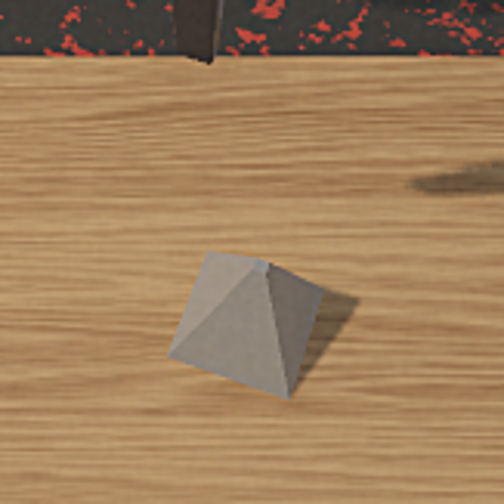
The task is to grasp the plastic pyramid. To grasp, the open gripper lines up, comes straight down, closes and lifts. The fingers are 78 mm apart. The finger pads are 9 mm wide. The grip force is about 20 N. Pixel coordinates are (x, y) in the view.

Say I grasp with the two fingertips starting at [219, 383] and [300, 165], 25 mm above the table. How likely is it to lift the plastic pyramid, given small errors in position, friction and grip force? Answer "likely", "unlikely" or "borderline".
likely
